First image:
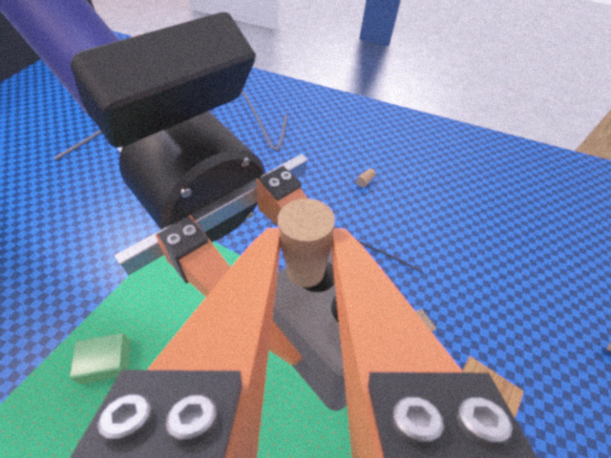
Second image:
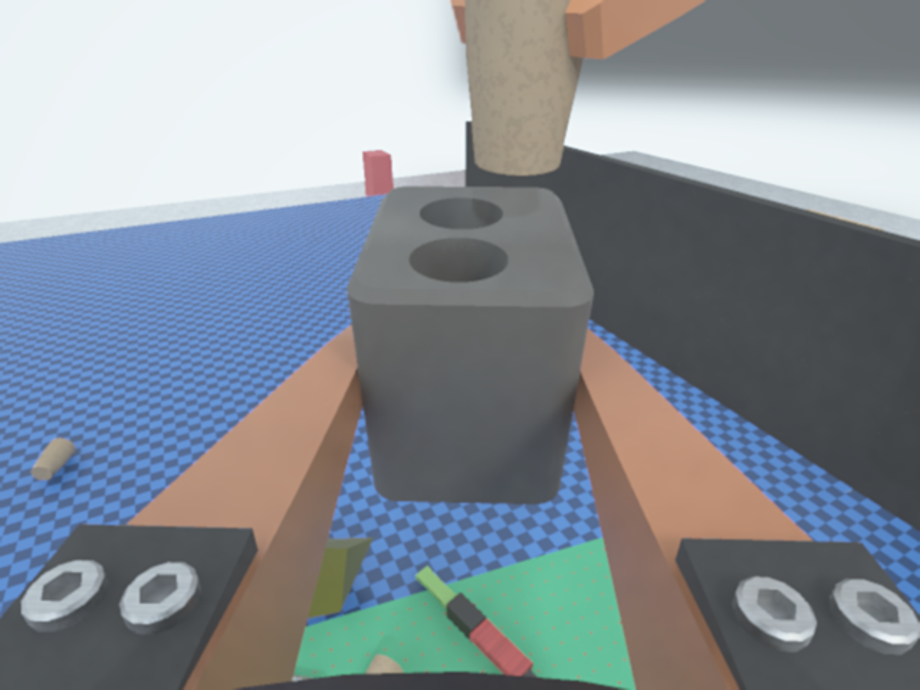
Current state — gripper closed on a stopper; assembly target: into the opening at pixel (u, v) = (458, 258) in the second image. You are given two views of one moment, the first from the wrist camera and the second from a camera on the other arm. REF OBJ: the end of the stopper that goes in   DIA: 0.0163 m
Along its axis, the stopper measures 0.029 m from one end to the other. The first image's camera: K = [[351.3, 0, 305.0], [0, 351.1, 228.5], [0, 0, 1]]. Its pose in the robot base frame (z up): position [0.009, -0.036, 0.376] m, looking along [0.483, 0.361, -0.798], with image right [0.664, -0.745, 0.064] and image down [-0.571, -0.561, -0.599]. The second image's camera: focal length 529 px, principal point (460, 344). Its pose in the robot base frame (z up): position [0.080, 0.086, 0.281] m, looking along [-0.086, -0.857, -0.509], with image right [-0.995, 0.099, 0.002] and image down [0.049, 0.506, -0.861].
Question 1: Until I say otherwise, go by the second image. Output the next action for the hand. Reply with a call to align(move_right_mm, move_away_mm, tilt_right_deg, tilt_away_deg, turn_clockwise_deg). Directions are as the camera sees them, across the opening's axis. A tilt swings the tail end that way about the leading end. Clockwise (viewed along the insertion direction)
align(-8.9, -3.5, 0, 0, 0)

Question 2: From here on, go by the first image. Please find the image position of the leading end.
(305, 271)

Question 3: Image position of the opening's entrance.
(316, 274)

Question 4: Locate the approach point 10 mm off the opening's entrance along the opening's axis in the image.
(317, 260)

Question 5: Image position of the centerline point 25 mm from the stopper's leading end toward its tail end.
(306, 226)

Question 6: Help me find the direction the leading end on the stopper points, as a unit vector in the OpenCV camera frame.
[0.00, 0.65, 0.76]

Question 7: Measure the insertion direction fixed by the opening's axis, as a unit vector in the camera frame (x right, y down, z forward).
[0.00, 0.65, 0.76]

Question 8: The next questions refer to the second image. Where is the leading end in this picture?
(517, 161)

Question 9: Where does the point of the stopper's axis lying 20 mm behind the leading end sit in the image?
(527, 11)

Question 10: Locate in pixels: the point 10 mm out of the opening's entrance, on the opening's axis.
(458, 200)

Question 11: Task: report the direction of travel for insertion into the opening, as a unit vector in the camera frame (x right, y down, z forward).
[0.00, 0.81, 0.58]

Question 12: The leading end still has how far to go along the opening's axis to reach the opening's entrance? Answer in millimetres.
15 mm

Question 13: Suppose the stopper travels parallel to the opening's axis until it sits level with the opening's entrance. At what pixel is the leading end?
(511, 250)

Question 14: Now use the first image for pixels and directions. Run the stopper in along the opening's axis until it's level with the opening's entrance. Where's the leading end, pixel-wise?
(305, 292)

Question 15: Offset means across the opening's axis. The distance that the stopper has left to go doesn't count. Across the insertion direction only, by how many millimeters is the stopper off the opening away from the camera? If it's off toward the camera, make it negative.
-9 mm
